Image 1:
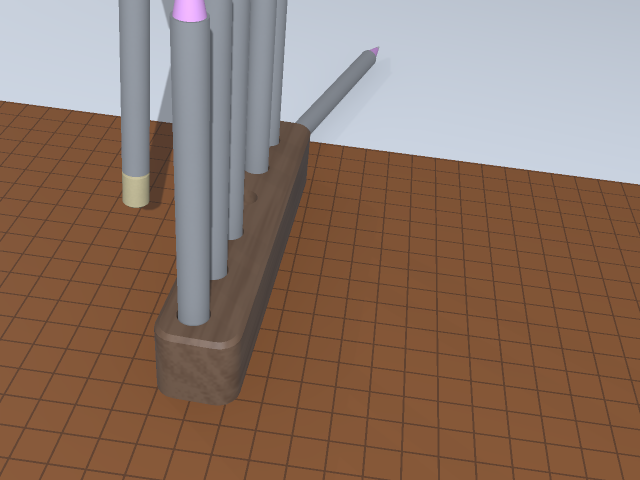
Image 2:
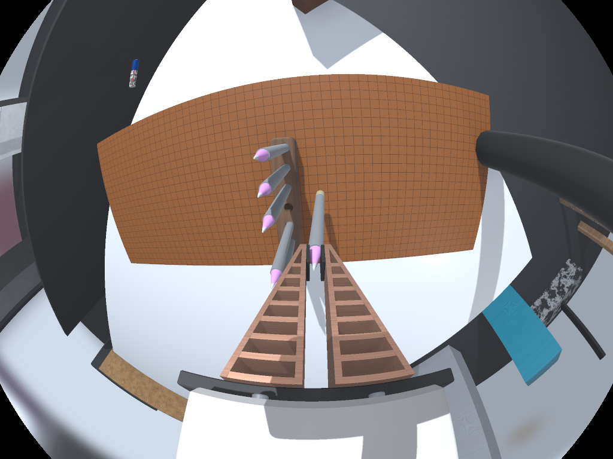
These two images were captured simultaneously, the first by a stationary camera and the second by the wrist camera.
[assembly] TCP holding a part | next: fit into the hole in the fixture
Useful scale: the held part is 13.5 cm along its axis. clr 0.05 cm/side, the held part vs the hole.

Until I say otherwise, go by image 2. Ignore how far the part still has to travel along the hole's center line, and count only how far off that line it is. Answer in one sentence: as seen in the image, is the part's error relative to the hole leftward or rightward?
Its error is rightward.
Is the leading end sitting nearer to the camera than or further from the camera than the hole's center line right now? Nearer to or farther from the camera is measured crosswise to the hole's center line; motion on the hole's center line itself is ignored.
nearer
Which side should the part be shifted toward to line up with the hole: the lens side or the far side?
the far side
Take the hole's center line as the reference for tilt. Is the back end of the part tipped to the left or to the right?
left
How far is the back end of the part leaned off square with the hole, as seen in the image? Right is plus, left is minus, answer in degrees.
-2°
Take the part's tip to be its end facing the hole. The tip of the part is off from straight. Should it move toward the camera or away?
away
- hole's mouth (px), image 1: [243, 197]
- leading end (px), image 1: [136, 202]
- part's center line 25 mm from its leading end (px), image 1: [135, 140]
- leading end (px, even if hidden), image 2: [320, 194]
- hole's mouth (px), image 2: [288, 207]
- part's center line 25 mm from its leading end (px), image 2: [319, 201]
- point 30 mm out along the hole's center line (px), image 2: [284, 217]
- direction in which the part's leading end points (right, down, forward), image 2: [0.08, -0.44, 0.89]
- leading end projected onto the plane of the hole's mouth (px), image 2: [320, 194]
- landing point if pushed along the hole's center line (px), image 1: [136, 203]
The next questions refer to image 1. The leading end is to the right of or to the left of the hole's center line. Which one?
left
